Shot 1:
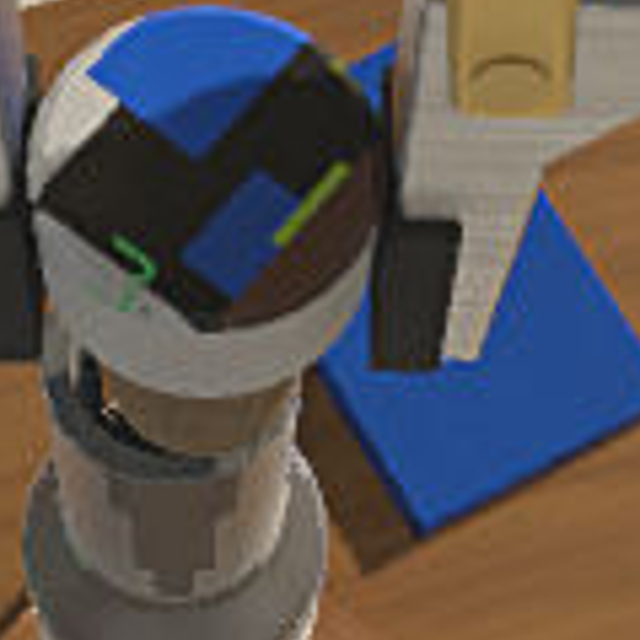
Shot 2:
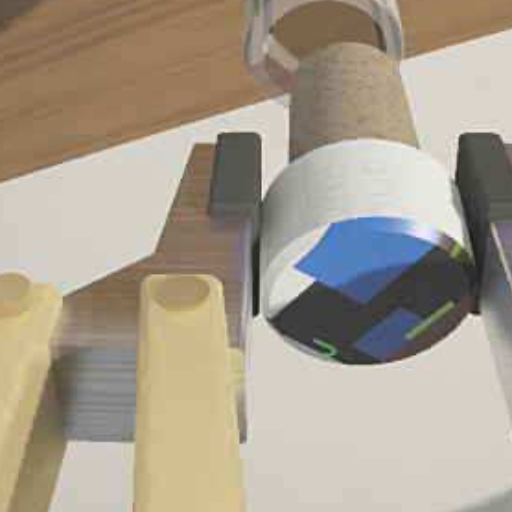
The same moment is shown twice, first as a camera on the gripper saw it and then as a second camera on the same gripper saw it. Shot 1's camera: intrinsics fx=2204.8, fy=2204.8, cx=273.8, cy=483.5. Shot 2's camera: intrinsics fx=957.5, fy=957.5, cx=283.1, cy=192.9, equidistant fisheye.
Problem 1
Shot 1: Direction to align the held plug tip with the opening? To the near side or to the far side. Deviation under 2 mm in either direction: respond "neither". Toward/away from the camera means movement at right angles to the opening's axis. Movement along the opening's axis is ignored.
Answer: Far side

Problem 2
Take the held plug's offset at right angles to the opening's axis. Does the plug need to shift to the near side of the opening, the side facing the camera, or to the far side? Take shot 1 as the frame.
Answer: far

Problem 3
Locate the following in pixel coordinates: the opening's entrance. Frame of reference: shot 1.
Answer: (171, 358)

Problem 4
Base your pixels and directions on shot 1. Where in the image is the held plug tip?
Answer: (203, 367)

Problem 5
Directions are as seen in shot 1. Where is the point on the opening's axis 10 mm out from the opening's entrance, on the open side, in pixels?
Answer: (170, 311)

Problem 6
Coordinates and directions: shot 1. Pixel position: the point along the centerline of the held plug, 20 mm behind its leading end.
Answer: (205, 266)

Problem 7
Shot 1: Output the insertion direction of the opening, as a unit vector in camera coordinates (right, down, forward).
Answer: [-0.04, 0.30, 0.95]

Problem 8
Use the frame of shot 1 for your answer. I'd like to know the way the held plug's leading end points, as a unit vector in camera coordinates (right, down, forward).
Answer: [-0.04, 0.30, 0.95]

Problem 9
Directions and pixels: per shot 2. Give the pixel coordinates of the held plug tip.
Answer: (346, 89)

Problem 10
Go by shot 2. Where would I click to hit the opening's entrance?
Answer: (325, 53)

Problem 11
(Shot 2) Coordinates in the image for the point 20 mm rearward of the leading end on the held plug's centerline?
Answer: (358, 192)

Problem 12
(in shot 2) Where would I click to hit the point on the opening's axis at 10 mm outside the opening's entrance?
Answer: (329, 97)

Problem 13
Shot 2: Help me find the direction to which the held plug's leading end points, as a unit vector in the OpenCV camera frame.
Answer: [-0.02, -0.67, 0.75]

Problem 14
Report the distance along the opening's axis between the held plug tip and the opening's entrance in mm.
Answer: 4.7 mm

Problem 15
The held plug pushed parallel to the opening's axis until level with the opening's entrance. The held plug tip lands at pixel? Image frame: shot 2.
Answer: (344, 68)

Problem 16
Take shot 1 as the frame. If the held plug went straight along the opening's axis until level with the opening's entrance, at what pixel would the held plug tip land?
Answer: (203, 388)

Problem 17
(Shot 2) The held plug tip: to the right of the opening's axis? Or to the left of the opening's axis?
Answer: Right

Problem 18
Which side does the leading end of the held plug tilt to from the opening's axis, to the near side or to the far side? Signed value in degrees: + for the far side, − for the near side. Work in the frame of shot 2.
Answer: 0

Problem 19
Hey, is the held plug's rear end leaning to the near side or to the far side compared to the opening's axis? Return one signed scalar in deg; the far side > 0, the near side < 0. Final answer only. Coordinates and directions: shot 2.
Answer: 0
